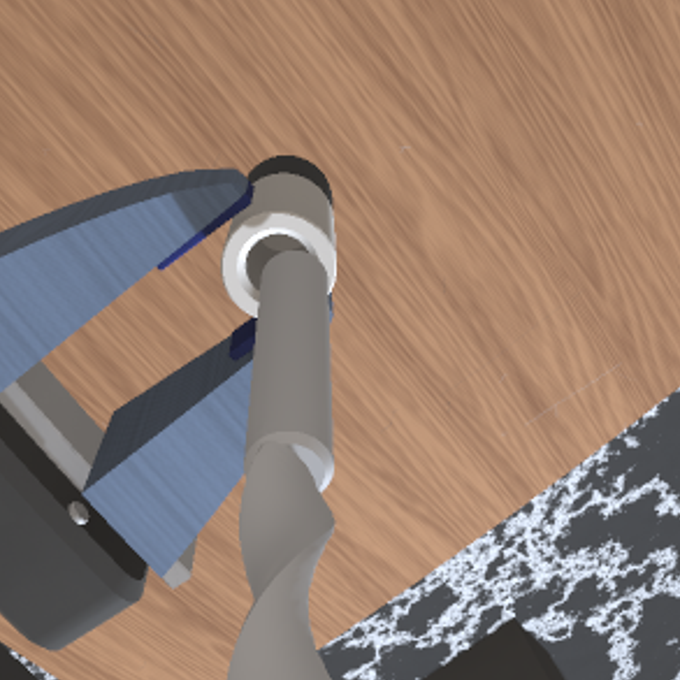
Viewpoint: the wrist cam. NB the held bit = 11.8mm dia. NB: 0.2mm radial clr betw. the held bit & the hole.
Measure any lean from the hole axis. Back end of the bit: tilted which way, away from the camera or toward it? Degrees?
Away from the camera, 9°

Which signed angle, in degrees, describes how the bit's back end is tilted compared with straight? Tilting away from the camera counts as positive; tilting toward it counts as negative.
+9°

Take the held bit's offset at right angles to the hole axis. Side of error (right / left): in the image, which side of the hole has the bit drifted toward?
Right

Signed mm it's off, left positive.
-3.1 mm
